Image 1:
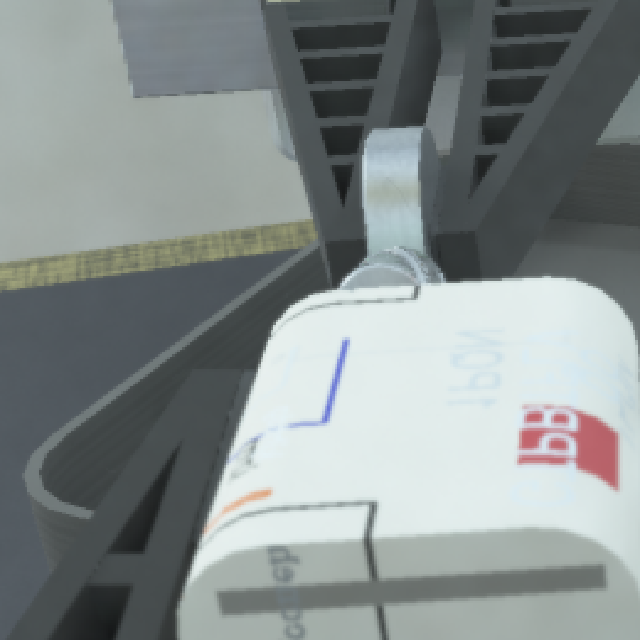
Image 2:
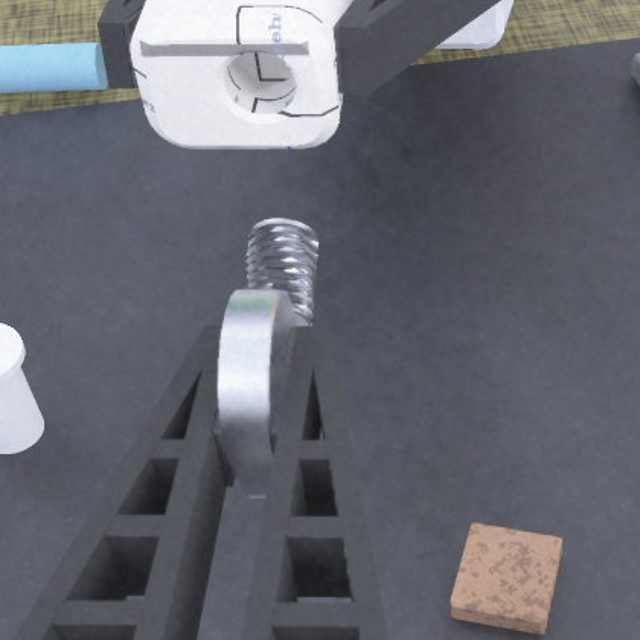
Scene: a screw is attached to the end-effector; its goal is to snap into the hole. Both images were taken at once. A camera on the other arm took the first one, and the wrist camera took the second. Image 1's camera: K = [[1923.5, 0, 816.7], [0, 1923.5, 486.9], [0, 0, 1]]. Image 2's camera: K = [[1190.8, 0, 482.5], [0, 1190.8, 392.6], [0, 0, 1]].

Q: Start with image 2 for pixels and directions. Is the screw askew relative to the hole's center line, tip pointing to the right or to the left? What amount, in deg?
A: 5 degrees left
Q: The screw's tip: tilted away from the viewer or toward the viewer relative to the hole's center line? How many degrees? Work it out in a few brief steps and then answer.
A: Tip at (284, 236)
30 mm back along its center line: (265, 429)
If it were straight, that would be at (255, 391)
The difference has a component of 43.3 px away from the viewer
At about 5.15 px/mm, that's 43.3 / 5.15 = 8.4 mm
Its tail end leans asin(8.4 / 30) = 16° that way, so its tip points toward the viewer
=> 16 degrees toward
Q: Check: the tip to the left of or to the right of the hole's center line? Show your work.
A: Tip at (284, 236), hole at (259, 87)
Gap along the axis ≈ 28.1 mm
Pushed straight in, it lands at (306, 121)
Its miss has a component of 52.8 px to the right
Scale that way ≈ 6.57 px/mm
Offset = 52.8 / 6.57 = 8.0 mm
=> right
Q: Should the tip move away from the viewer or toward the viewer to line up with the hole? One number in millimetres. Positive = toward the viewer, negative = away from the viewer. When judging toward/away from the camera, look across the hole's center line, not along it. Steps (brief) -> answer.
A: Image 2: tip at (284, 236), hole at (259, 87)
Image 1: tip at (381, 312), hole at (414, 388)
Let g be the gap along the axis, d the offset away from image 2's camera, and s the offset to the right in image 2
s ≈ 8.0 mm
In image 2 it looks 18.8 mm out along the axis: 0.57 g + 0.82 d - 0.03 s = 18.8
In image 1 it looks 6.9 mm out along the axis: 0.48 g - 0.72 d - 0.49 s = 6.9
Solving: g = 28.1 mm, d = 3.7 mm
=> 3.7
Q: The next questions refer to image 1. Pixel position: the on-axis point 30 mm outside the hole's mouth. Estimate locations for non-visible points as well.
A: (440, 244)
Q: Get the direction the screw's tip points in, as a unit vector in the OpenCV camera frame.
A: [0.07, 0.25, -0.97]
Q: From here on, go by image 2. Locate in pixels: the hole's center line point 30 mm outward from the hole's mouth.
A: (229, 210)
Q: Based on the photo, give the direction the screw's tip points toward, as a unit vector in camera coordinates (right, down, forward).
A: [0.01, -0.90, 0.44]
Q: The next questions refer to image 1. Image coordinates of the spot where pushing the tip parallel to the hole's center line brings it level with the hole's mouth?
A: (349, 454)
